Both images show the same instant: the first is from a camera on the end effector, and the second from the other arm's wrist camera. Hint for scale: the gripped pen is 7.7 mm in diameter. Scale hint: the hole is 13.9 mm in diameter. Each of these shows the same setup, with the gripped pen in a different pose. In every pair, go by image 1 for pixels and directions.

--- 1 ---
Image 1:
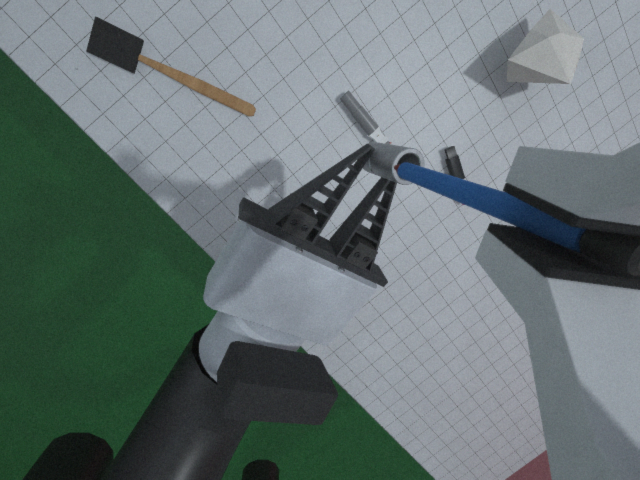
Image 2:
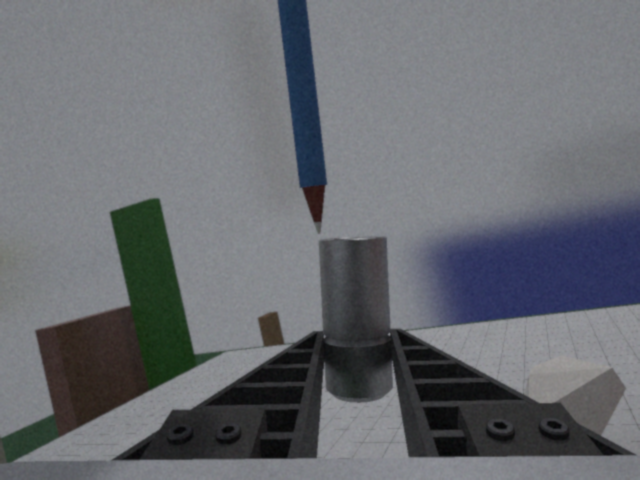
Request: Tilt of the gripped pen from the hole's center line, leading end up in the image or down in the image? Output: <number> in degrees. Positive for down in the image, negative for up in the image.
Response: -2

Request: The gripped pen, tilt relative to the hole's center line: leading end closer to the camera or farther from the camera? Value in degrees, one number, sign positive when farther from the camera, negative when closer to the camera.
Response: 4
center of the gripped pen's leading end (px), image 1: [393, 166]

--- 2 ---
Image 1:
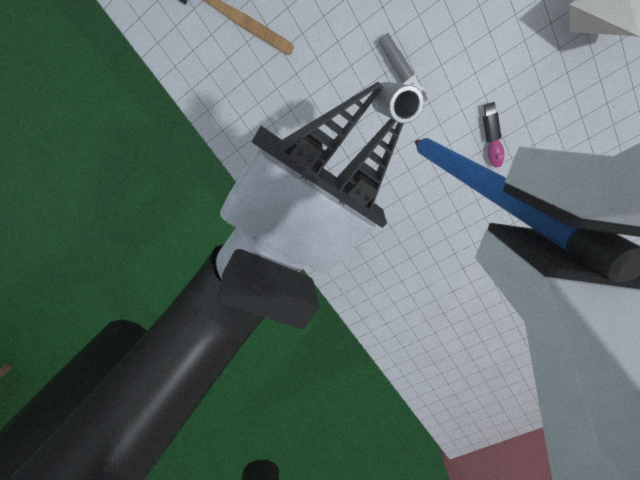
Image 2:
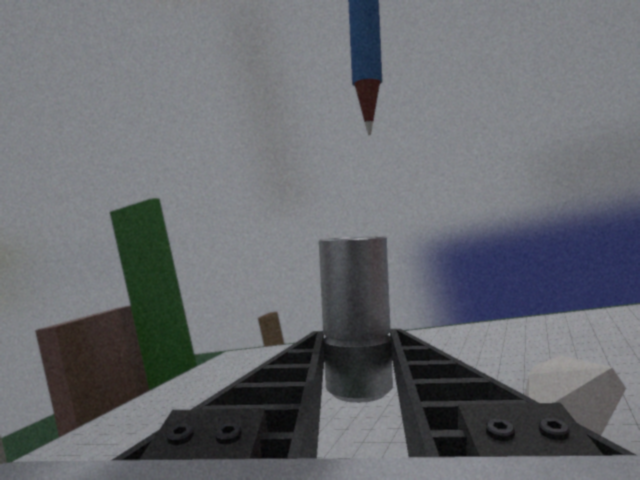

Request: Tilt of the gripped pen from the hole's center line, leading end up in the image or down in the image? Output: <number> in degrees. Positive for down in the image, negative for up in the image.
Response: 0

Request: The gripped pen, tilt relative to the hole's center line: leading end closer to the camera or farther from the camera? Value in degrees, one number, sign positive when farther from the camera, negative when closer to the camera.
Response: 0
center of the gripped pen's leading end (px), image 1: [414, 140]
